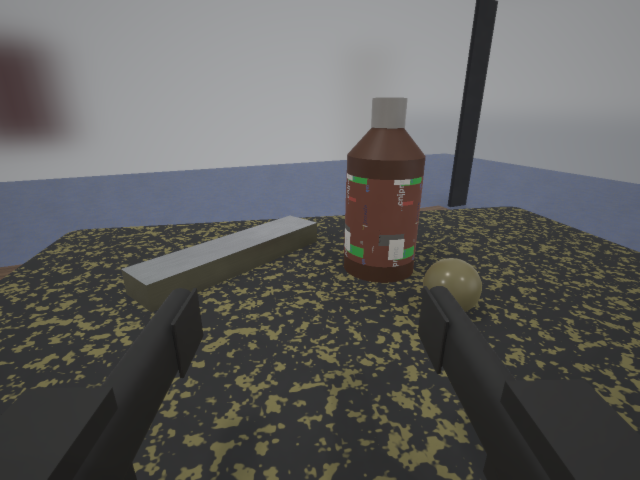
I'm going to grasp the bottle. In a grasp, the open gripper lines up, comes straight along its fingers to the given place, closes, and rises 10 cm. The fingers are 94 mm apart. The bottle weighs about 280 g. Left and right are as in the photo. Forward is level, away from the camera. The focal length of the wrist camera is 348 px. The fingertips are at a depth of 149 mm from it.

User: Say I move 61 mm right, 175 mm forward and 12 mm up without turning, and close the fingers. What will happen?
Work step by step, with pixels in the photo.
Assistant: Open fingertips: (331, 191) and (437, 190)
Their height above the table: 73 mm
Way in: clear.
The fingers overlap it by 34 mm from their tips.
Width at the pads: 64 mm
Once gripped, the pads press on it head-on.
Weight: about 280 g
Center of mass: (382, 204)
The pads can hold that.
Answer: It's held firmly, and lifts cleanly.

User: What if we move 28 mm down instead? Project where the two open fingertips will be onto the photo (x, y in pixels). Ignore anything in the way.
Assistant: (207, 365) and (413, 362)

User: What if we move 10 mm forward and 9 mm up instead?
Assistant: (205, 281) and (416, 280)
